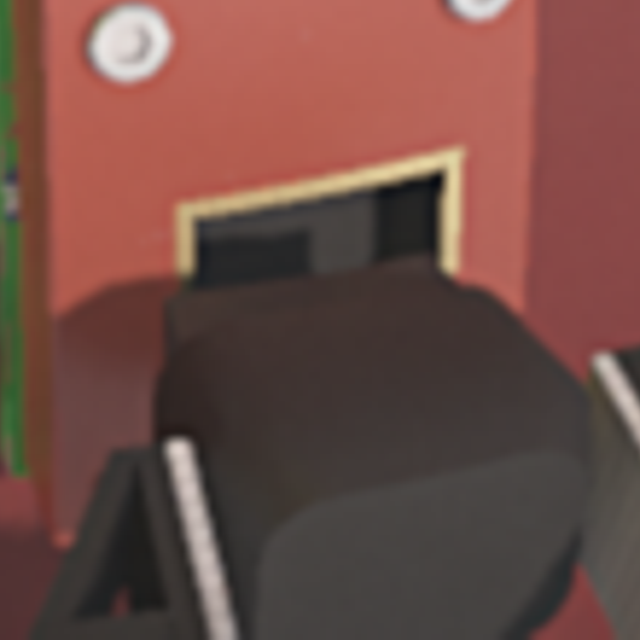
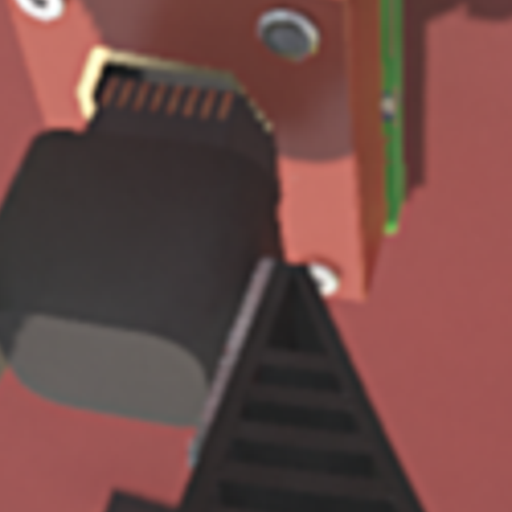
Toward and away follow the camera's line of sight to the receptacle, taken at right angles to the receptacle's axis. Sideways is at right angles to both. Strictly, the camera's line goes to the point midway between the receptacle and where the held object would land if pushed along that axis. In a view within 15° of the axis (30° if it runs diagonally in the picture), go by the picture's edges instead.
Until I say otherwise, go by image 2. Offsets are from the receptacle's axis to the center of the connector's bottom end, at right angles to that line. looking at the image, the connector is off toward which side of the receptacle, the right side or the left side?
the right side

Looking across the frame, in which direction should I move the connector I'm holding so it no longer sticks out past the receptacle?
To the left.

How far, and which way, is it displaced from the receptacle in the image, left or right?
1.6 mm right

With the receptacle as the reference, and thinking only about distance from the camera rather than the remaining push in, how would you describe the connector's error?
Closer to the camera than the target

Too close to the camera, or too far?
Too close.

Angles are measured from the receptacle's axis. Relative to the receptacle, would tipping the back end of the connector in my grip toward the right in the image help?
No

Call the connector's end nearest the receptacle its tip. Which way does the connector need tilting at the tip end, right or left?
Right

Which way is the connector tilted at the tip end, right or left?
Left
